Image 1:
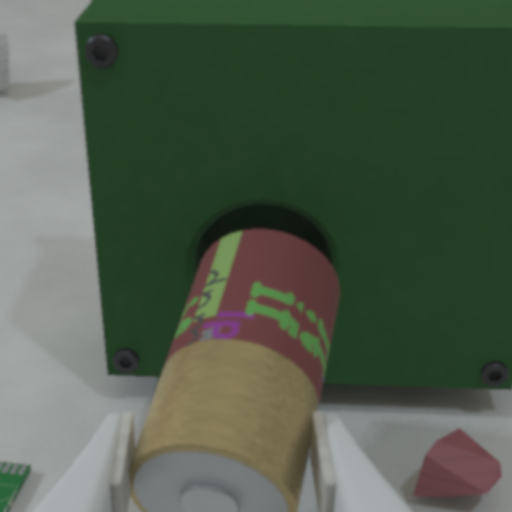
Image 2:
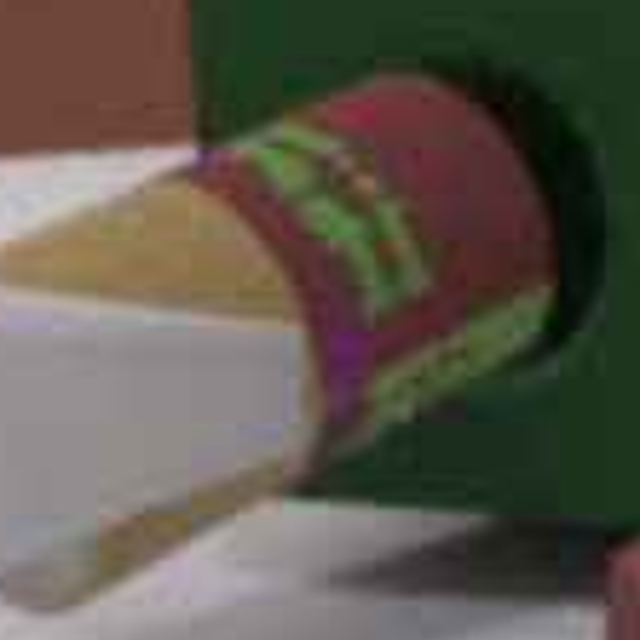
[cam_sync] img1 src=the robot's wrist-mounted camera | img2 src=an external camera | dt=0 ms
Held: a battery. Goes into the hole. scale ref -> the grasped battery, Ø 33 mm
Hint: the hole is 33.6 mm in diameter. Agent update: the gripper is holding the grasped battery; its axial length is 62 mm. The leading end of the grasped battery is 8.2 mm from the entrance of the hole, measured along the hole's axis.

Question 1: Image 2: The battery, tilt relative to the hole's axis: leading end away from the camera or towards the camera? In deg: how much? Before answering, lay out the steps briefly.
Leading end at (436, 219)
20 mm back along its center line: (304, 286)
If it were straight, that would be at (318, 240)
The difference has a component of 26.5 px away from the camera
At about 7.45 px/mm, that's 26.5 / 7.45 = 3.6 mm
Its back end leans asin(3.6 / 20) = 10° that way, so its leading end points towards the camera
Answer: 10° towards

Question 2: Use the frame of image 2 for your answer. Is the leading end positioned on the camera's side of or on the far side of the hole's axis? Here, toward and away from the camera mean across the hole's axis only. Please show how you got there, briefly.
Image 2: leading end at (436, 219), hole at (469, 221)
Image 1: leading end at (268, 285), hole at (262, 272)
Let g be the gap along the axis, d the offset away from image 2's camera, and s the offset downward in image 2
s ≈ -0.9 mm
In image 2 it looks 3.5 mm out along the axis: 0.6 g + 0.8 d = 3.5
In image 1 it looks 1.6 mm across the axis (right is positive): -0.98 d + 0.18 s = 1.6
Solving: g = 8.2 mm, d = -1.8 mm
Answer: camera's side

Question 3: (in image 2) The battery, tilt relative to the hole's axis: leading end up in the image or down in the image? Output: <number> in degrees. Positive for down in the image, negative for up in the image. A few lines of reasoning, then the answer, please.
Leading end at (436, 219)
20 mm back along its center line: (304, 286)
If it were straight, that would be at (318, 240)
The difference has a component of 42.1 px down in the image
At about 10.01 px/mm, that's 42.1 / 10.01 = 4.2 mm
Its back end leans asin(4.2 / 20) = 12° that way, so its leading end points up in the image
Answer: -12
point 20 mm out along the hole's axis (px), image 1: (259, 315)
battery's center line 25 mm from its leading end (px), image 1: (247, 363)
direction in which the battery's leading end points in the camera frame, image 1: [0.21, -0.74, 0.64]
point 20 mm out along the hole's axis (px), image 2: (356, 243)
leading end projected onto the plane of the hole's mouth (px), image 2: (481, 210)
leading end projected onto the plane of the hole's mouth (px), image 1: (269, 268)

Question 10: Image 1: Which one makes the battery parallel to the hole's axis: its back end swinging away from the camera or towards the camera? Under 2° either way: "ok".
towards

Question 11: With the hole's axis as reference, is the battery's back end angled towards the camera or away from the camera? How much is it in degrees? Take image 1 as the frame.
14° away
